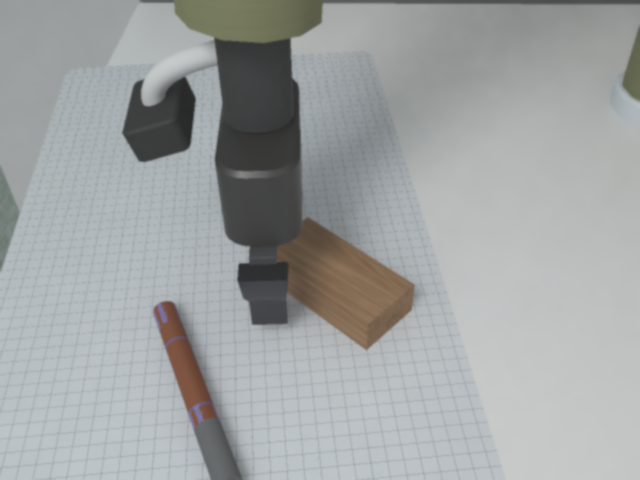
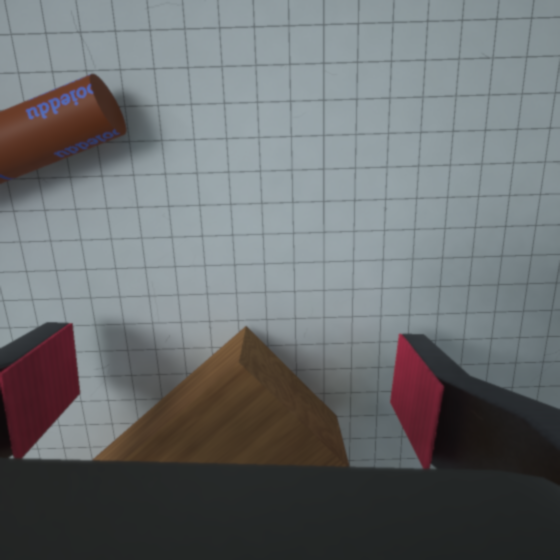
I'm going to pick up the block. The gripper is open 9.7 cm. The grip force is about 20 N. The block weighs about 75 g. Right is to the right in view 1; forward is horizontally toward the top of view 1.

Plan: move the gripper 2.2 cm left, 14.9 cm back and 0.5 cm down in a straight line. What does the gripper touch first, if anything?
The block
